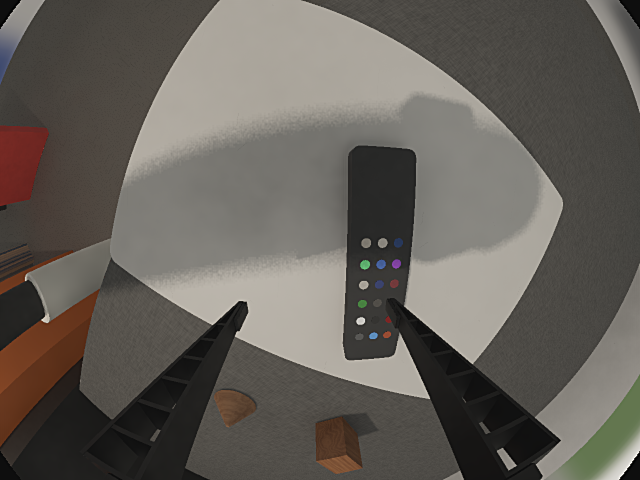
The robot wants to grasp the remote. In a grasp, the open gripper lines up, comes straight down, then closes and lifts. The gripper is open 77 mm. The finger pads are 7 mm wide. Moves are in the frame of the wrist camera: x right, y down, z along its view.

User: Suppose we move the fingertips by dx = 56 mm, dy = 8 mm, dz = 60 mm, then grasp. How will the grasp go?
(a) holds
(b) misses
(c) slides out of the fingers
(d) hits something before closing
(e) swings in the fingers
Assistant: a
